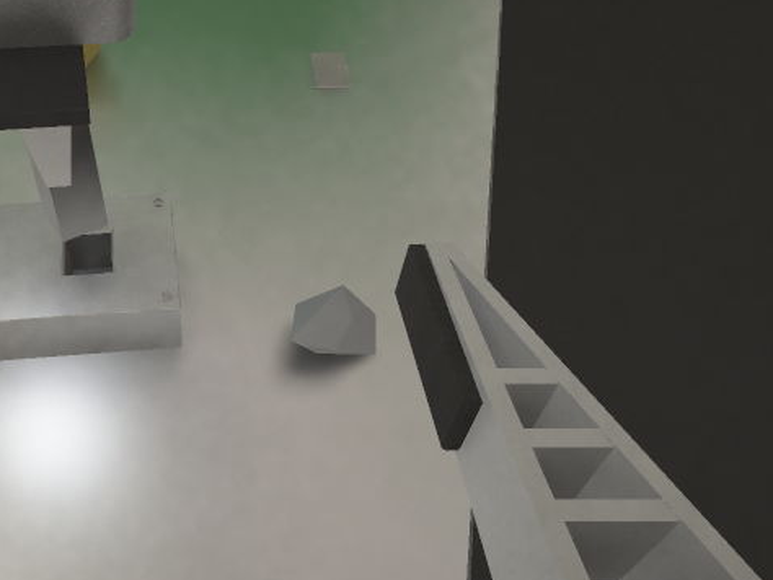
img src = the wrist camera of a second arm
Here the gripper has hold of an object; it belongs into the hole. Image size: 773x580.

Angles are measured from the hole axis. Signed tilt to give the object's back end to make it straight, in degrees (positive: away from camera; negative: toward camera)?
-16.3°

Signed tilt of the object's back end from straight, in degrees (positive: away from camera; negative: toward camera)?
+16.3°

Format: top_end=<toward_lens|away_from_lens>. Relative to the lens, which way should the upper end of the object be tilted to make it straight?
top_end=toward_lens

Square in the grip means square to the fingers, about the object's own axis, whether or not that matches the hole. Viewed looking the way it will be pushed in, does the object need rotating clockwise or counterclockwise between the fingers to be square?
clockwise

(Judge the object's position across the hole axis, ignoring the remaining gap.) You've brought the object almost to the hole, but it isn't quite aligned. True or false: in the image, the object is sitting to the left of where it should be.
True

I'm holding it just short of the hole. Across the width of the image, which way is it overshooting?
To the left.

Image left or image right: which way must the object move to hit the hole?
Image right

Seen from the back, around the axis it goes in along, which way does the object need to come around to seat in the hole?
Clockwise

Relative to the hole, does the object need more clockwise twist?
Yes.

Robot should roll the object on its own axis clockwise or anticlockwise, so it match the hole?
clockwise

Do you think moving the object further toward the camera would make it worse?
No
